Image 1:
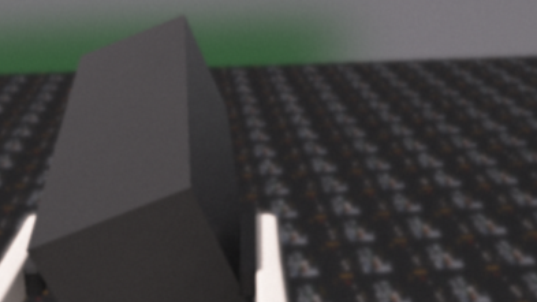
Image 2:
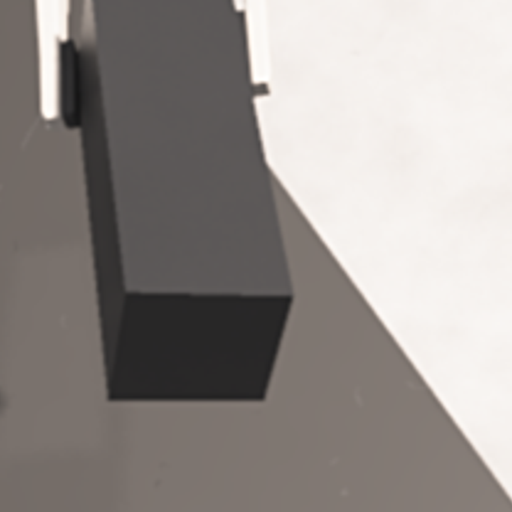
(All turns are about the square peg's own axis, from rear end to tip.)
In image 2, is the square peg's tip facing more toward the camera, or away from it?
Toward
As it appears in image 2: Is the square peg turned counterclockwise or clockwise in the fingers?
Clockwise
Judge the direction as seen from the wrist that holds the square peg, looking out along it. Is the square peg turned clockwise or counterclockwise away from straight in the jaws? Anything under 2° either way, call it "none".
Counterclockwise
